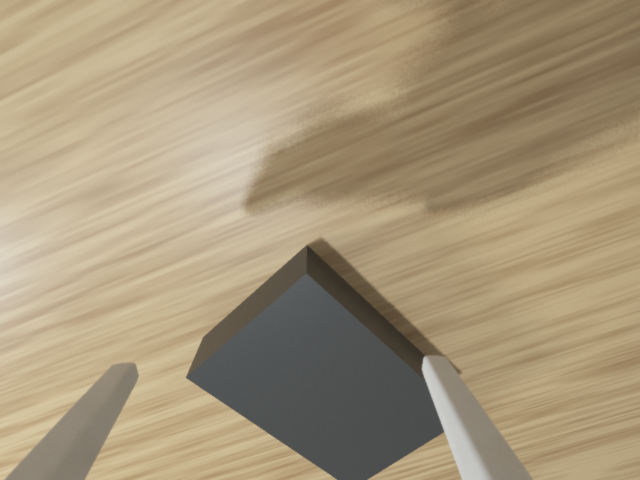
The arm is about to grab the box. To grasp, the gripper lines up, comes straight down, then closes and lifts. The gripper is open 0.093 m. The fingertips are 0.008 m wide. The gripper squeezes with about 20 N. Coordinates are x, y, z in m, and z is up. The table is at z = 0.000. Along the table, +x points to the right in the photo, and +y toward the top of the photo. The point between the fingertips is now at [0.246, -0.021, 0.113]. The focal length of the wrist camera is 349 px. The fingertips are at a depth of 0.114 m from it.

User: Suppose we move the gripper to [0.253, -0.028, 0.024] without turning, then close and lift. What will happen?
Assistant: It slips out as the fingers close.
